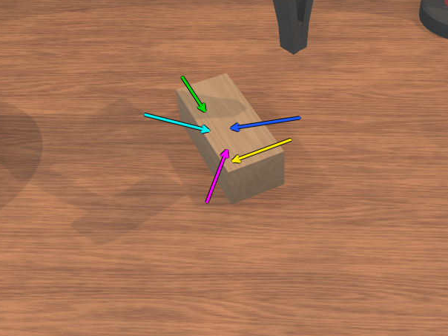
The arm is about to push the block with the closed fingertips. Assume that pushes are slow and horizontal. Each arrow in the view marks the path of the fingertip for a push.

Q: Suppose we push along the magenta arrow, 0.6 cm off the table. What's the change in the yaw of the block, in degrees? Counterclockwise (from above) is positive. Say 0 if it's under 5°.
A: 16
